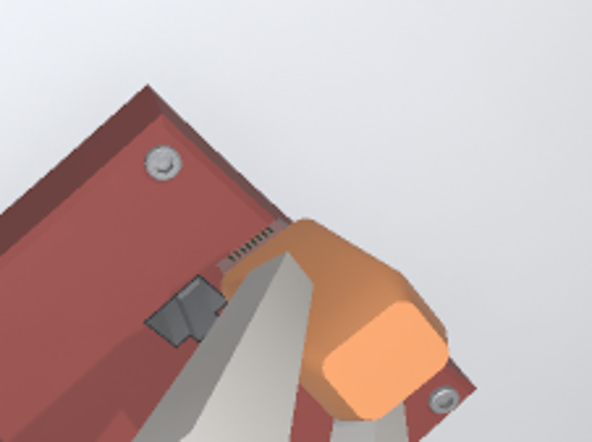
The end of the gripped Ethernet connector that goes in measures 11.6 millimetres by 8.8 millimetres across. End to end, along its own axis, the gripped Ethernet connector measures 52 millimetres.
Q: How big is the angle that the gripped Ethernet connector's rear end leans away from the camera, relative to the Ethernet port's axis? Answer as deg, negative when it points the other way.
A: -13
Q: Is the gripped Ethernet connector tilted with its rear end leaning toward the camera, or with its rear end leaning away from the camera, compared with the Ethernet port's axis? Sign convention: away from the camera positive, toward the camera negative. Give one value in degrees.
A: -13
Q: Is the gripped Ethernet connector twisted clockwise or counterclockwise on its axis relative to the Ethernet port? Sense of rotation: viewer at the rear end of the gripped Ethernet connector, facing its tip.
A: clockwise
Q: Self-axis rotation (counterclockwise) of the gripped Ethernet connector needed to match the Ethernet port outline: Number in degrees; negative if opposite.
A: +10
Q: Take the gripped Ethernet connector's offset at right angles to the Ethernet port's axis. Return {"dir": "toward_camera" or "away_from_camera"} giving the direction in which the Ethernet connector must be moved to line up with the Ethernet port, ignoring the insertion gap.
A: {"dir": "away_from_camera"}
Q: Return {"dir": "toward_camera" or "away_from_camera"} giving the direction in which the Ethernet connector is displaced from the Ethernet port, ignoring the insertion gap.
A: {"dir": "toward_camera"}
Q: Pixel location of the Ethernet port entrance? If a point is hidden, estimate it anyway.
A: [187, 311]
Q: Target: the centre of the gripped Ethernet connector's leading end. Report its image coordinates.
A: [260, 257]
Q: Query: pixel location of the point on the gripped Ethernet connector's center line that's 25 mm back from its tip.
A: [310, 299]
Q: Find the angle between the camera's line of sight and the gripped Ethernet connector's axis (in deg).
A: 19
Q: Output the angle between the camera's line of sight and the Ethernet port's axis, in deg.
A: 32
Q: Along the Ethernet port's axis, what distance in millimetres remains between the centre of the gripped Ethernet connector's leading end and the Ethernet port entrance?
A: 21.8 mm
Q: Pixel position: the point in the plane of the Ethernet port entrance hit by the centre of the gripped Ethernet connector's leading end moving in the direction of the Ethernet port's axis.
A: [225, 198]
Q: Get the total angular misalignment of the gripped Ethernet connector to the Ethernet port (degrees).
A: 14
